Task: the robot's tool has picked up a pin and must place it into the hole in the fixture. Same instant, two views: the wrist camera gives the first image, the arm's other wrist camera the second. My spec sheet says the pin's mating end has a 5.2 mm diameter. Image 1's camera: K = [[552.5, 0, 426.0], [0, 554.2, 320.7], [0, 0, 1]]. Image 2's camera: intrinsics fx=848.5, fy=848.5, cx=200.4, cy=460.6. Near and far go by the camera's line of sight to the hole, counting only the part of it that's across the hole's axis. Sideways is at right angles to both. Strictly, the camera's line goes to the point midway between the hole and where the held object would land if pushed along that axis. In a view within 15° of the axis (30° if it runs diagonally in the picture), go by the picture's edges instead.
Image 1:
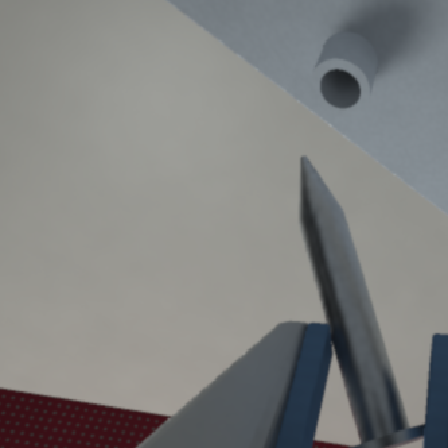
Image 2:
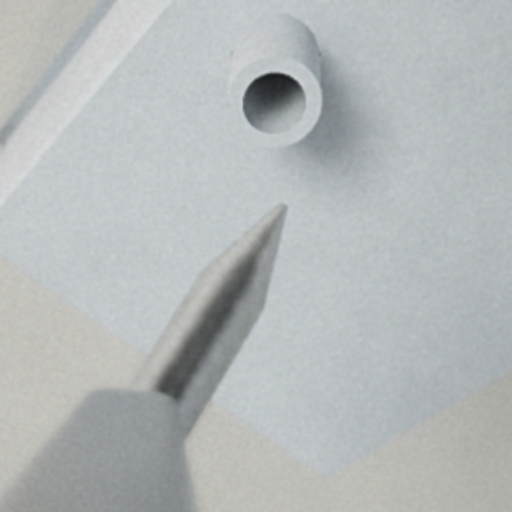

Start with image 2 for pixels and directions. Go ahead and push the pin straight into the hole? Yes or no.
No. Swing the pin's rear end 27° to the right and 22° toward the viewer, pivoting on its leading end. Move the pin 1 mm to the left and 1 mm away from the viewer. Then slide it straight in.
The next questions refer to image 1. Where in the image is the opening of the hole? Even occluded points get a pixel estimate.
(340, 89)
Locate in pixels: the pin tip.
(303, 157)
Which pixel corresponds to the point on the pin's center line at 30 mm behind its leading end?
(379, 414)
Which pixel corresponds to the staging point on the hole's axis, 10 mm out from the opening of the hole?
(326, 129)
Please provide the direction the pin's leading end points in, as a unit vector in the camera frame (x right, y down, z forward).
[-0.30, -0.93, 0.22]
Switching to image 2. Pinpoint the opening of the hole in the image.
(274, 103)
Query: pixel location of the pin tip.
(283, 206)
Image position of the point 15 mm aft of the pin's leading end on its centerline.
(179, 377)
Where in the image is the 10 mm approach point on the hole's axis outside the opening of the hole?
(272, 166)
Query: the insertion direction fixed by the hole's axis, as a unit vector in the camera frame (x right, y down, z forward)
[0.07, -0.76, 0.65]
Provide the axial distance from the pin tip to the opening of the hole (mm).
17 mm
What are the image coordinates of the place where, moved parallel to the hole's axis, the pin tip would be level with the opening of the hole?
(284, 91)
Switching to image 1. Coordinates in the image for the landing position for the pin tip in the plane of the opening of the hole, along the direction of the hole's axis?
(331, 83)
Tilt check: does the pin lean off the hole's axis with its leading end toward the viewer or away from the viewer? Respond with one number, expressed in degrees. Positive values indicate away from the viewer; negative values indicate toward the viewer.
-16
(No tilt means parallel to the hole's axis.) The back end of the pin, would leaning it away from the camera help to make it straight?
No
